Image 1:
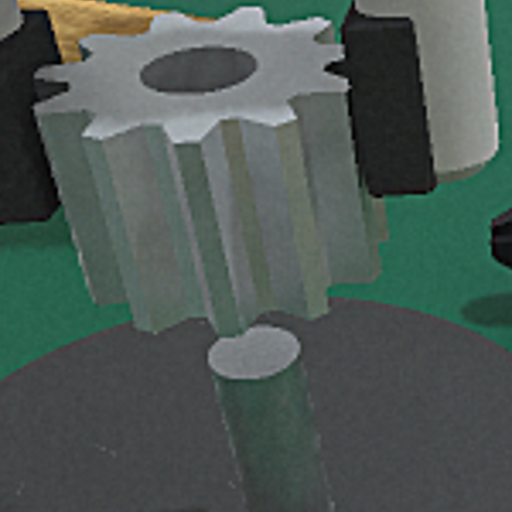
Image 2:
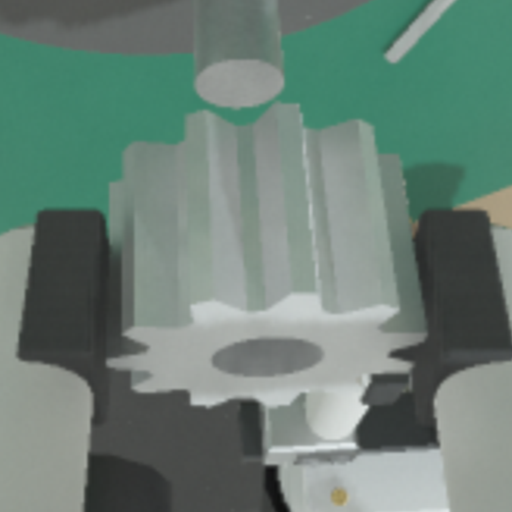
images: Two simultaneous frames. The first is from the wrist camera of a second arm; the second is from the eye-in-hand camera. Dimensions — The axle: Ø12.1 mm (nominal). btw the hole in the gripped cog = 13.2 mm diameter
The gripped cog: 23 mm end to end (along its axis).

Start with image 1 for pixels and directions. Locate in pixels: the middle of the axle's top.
(253, 352)

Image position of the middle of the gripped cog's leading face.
(239, 257)

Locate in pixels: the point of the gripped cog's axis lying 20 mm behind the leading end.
(204, 96)

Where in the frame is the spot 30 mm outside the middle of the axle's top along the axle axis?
(202, 134)

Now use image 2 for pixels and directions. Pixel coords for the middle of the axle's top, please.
(239, 84)

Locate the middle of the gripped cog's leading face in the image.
(255, 184)

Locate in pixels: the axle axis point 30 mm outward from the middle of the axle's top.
(251, 295)

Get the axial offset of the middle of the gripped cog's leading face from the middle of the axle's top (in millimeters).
15 mm

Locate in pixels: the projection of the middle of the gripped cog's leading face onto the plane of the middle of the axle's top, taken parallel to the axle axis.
(249, 88)

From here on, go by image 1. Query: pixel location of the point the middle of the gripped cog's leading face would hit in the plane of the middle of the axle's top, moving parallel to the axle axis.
(262, 356)

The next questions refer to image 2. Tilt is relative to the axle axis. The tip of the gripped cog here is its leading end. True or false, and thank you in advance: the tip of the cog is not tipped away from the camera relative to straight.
False

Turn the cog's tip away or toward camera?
toward

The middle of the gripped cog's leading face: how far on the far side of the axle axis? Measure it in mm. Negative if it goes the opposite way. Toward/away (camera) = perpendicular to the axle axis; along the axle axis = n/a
1

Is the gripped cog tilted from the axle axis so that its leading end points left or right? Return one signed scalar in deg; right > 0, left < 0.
-0.3

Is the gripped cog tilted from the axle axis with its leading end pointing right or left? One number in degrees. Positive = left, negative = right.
0.3

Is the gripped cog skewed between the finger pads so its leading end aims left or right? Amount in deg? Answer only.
Left, 2.6°

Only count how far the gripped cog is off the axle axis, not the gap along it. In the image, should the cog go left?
Yes

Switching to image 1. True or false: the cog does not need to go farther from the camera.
False
